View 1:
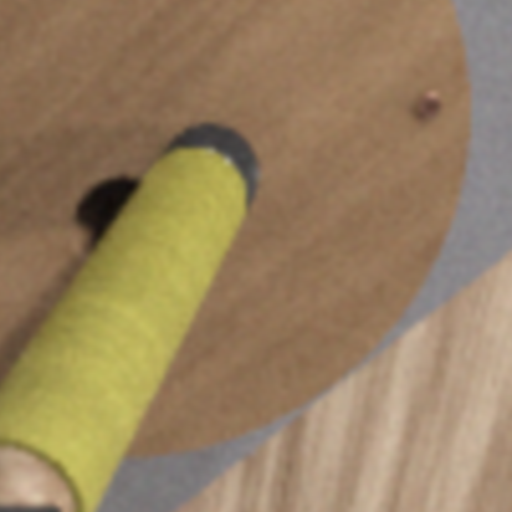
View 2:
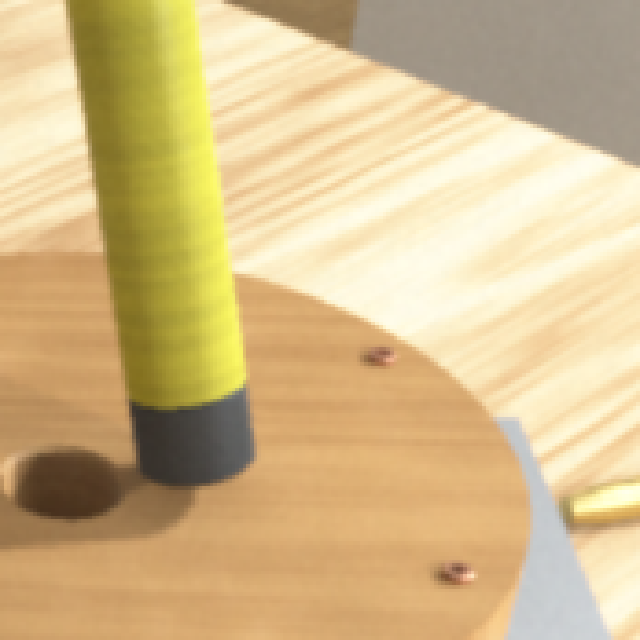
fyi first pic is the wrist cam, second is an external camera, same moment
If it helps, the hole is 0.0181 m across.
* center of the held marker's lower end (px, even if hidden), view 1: (211, 170)
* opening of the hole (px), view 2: (62, 481)

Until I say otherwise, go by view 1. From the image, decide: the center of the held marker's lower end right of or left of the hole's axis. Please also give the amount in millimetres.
17.8 mm right

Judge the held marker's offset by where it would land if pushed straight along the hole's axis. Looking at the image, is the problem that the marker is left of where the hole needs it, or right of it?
It's right of it.

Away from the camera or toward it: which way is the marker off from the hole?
toward

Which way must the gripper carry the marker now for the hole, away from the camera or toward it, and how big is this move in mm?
Away from the camera, 8.8 mm.
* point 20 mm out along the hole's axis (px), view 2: (73, 373)

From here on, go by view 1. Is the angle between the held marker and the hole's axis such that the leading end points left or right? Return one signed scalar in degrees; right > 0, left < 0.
17
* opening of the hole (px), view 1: (122, 226)
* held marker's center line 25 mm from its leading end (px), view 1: (180, 223)
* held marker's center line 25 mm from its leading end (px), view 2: (175, 313)

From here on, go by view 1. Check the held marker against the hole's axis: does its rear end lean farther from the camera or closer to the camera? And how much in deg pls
5° closer

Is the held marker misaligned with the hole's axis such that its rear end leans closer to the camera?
yes
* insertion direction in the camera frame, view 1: [-0.07, -0.57, 0.82]
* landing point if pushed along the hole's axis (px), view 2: (193, 491)
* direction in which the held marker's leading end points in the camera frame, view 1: [0.24, -0.54, 0.81]
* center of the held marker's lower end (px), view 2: (197, 466)
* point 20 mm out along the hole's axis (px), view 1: (129, 273)
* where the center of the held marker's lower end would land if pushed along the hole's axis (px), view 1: (209, 160)
